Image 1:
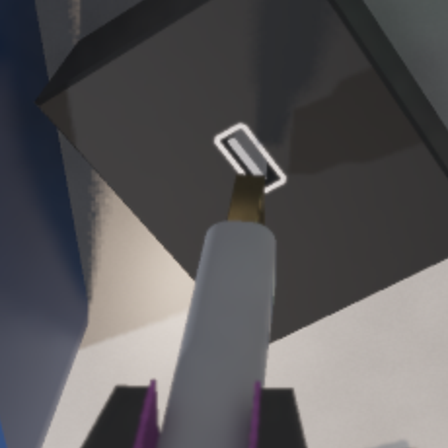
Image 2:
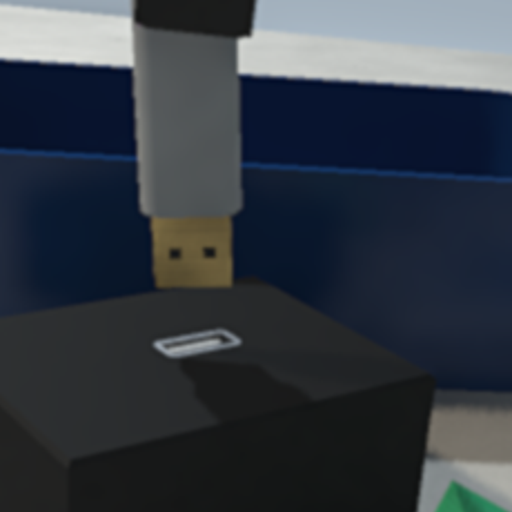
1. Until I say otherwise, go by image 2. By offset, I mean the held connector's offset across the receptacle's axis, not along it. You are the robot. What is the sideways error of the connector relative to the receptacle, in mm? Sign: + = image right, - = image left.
-1.1 mm

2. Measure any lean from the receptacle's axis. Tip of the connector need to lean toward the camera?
No

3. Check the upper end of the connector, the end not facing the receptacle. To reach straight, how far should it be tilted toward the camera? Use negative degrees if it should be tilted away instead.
2°

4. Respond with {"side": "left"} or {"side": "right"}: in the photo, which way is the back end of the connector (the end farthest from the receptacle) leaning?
{"side": "left"}

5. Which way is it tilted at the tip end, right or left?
right

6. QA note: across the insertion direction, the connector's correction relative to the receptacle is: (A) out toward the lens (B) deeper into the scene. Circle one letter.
B

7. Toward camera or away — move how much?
0.9 mm away from the camera.
